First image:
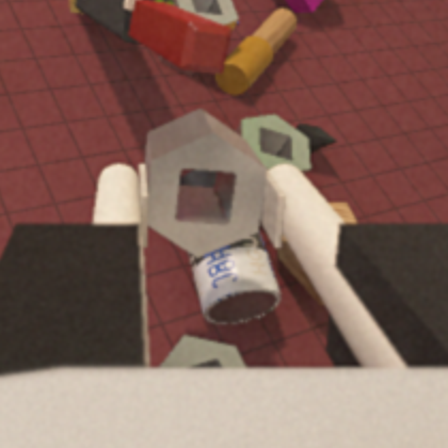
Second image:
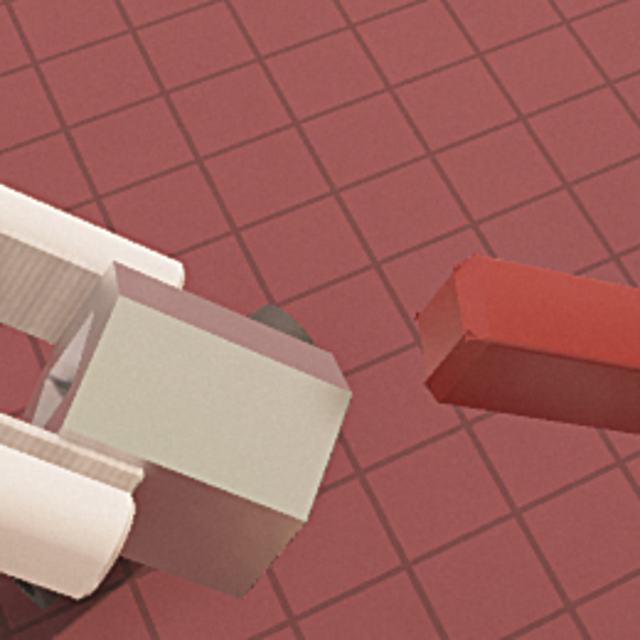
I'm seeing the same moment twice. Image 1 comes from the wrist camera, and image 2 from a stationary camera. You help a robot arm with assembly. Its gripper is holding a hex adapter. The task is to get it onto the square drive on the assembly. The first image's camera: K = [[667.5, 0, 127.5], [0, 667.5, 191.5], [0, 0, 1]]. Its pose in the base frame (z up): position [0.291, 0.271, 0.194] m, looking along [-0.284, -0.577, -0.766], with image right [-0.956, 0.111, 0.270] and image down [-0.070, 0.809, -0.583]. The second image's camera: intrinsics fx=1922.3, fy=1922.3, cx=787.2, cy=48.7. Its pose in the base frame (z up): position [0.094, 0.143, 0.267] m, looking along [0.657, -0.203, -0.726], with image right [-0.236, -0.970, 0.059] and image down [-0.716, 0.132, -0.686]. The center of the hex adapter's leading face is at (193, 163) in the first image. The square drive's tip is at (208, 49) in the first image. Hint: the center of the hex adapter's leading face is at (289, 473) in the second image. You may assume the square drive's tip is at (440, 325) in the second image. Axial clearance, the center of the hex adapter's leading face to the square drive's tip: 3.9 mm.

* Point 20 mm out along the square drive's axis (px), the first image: (239, 65)
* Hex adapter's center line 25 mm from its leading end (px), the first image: (203, 191)
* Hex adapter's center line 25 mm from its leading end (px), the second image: (92, 394)
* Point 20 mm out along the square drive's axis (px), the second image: (274, 294)
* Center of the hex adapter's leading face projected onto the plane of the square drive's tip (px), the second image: (320, 477)
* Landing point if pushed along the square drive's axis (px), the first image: (189, 158)

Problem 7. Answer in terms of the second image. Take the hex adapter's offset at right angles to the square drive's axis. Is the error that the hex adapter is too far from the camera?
Yes

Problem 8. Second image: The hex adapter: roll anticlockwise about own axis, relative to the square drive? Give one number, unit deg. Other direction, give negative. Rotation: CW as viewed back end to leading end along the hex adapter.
+4

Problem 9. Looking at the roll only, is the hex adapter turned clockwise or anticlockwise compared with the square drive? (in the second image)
Anticlockwise

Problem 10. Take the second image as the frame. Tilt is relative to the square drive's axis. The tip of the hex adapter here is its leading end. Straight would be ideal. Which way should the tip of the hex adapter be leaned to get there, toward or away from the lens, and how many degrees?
Away from the lens, 8°

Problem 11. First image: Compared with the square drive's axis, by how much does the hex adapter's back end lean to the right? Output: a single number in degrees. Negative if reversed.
-15

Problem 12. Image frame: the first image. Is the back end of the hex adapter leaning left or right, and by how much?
Left, 15°

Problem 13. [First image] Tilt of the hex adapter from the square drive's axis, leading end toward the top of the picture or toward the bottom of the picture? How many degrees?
Down, 5°

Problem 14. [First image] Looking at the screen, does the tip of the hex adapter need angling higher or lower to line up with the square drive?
Higher
